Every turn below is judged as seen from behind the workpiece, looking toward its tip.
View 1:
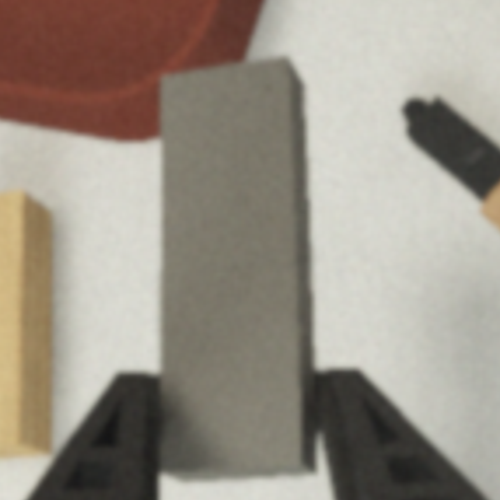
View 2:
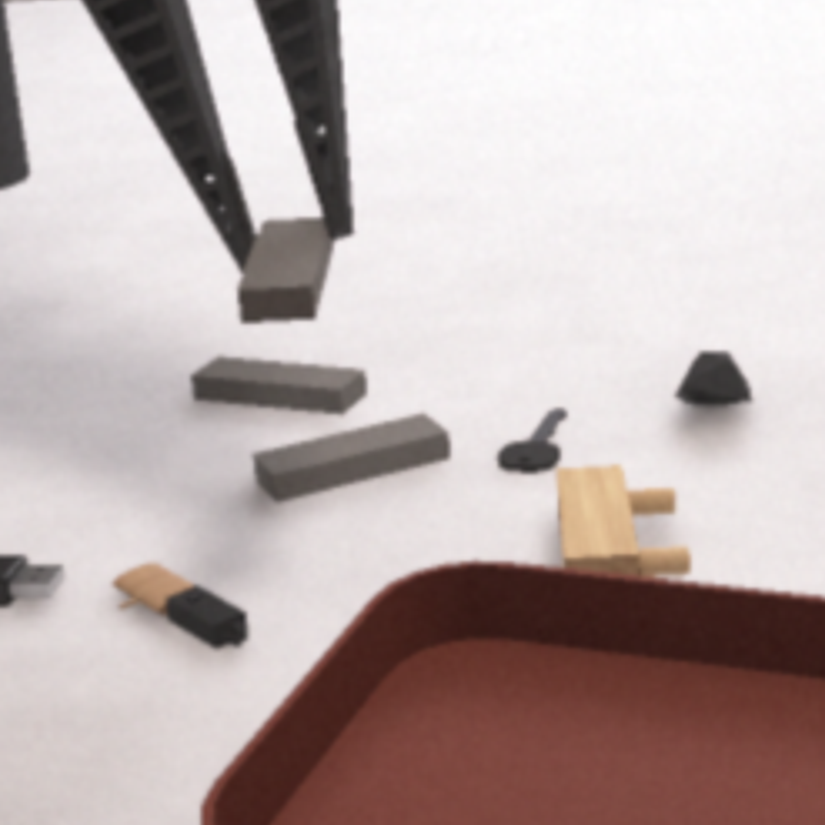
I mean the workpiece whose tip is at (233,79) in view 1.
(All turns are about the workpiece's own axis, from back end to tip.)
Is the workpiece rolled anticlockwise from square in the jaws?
yes
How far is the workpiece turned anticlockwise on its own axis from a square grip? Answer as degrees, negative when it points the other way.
20
